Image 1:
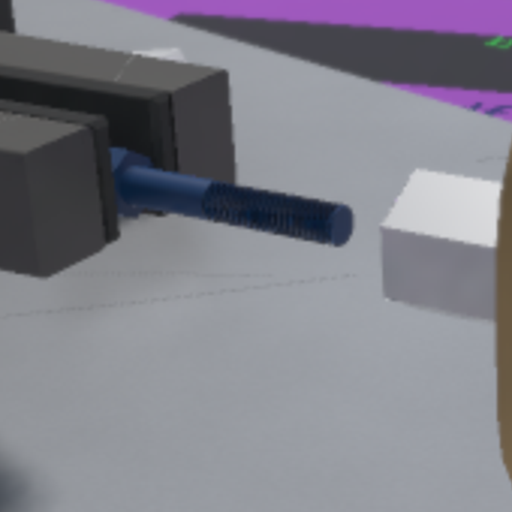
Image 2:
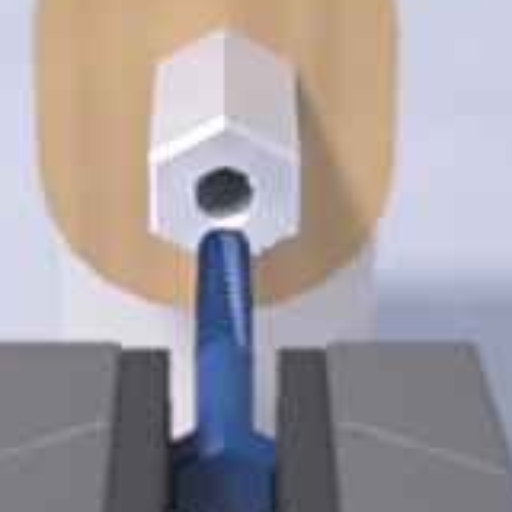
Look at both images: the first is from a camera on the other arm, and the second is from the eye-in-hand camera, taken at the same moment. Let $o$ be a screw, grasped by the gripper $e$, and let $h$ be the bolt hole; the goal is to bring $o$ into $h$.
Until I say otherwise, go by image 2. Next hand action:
It's lined up and straight, so slide it straight in.

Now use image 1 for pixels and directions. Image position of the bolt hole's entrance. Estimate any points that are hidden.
[413, 239]

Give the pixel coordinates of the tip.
[343, 226]

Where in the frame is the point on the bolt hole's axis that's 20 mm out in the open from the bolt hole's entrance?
[180, 195]

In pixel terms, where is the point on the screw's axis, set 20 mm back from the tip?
[120, 183]

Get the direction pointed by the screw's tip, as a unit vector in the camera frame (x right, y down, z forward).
[0.82, 0.23, -0.52]

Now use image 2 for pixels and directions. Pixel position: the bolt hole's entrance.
[224, 197]

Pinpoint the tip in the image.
[223, 248]

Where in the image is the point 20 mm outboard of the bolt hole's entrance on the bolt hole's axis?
[223, 405]

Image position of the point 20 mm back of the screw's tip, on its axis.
[223, 480]

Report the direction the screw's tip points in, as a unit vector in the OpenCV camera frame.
[0.00, -0.35, 0.94]

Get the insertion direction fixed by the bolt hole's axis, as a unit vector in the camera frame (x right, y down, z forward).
[0.00, -0.35, 0.94]

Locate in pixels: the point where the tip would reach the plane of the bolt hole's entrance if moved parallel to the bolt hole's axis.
[224, 196]

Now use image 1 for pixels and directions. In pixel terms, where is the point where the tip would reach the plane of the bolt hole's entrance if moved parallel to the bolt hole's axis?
[413, 239]
